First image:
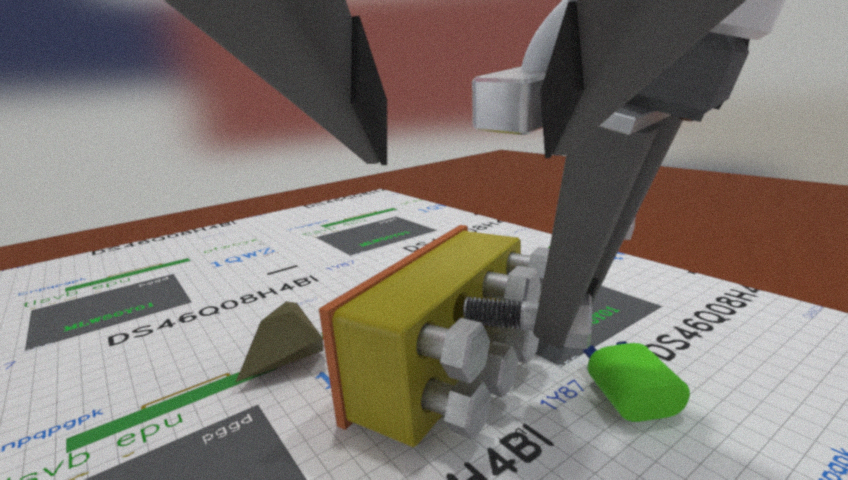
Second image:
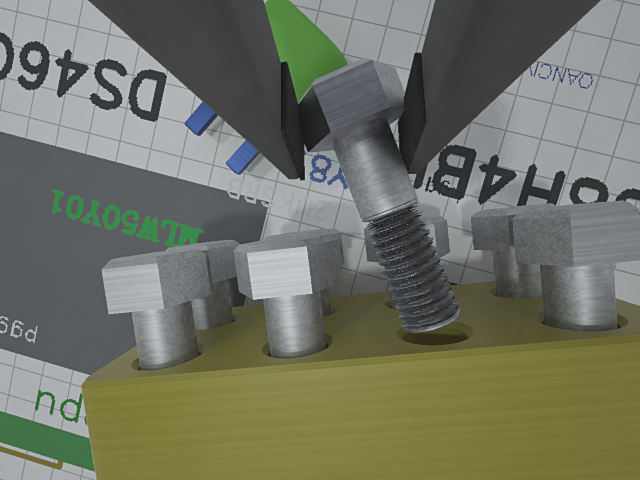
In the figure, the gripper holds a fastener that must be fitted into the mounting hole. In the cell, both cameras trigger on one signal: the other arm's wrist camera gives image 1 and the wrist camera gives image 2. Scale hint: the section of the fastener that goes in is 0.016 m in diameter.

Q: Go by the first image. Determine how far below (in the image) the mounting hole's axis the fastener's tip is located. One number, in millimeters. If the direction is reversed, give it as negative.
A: 0.1
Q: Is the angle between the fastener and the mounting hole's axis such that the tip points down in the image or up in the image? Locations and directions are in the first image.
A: down
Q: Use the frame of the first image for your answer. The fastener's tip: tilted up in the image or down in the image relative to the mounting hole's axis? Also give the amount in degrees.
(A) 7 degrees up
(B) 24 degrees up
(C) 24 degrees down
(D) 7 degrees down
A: D
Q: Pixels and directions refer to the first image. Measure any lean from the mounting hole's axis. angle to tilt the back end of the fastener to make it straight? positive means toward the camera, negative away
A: +13°
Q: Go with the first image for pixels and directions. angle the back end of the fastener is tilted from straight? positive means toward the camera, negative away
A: -13°
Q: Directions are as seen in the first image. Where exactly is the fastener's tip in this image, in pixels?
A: (466, 310)
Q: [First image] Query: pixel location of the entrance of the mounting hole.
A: (461, 309)
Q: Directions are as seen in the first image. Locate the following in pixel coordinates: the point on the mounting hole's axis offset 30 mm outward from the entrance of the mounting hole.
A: (511, 320)
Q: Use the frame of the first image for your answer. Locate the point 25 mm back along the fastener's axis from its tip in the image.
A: (510, 314)
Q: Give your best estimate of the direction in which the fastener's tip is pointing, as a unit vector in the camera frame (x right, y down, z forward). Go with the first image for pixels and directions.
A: [-0.95, -0.04, 0.30]
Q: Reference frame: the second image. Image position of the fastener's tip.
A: (432, 320)
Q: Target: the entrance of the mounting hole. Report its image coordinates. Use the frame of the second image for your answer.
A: (434, 331)
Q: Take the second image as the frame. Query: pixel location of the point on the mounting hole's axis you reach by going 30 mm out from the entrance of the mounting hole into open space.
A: (422, 219)
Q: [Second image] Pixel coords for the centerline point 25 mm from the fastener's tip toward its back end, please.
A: (398, 233)
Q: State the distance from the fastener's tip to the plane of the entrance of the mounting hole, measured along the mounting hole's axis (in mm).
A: 3.0
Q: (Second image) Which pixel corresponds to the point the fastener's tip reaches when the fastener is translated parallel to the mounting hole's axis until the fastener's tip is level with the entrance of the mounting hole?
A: (433, 331)
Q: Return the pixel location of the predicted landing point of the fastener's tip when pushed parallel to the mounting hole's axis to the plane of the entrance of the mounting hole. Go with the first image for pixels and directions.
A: (461, 309)
